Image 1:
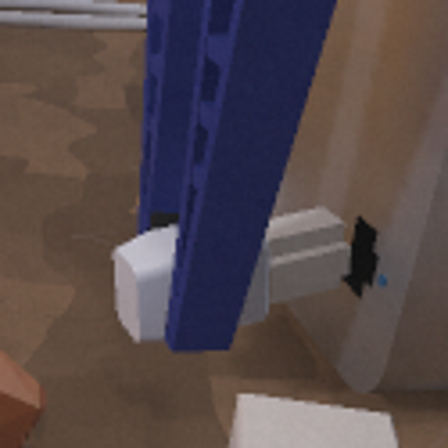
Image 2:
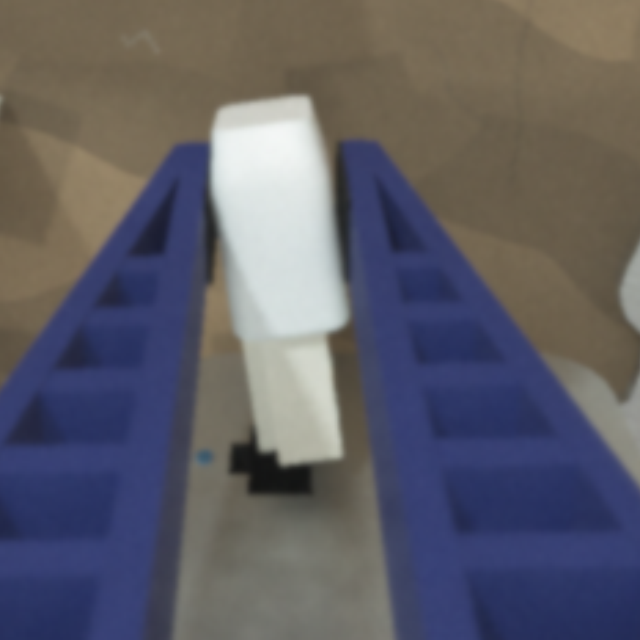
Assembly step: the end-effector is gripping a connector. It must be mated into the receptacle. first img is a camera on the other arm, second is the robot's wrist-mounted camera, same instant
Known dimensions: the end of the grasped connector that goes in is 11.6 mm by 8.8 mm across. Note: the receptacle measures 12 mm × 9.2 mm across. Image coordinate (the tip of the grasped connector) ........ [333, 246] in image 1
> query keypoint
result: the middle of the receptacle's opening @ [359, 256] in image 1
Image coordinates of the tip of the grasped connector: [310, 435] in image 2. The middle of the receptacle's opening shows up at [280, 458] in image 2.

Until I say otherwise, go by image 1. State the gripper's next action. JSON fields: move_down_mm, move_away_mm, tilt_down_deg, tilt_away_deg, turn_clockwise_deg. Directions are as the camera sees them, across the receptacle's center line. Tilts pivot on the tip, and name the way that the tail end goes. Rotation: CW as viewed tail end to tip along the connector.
{"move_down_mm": 1.7, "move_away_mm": -2.9, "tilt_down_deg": -12, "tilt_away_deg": 3, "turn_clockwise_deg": 1}
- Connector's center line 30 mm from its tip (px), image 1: [166, 286]
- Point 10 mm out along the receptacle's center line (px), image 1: [304, 256]
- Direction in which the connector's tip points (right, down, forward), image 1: [0.91, -0.22, 0.35]
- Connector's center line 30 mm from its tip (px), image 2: [272, 174]
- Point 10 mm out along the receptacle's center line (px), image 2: [279, 383]
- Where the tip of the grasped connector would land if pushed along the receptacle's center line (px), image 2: [310, 459]
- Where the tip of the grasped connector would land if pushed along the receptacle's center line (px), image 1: [351, 246]
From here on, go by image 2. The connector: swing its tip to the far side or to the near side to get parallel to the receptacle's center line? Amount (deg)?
Far side, 9 degrees
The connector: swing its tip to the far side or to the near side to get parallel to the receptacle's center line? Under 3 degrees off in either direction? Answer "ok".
Far side
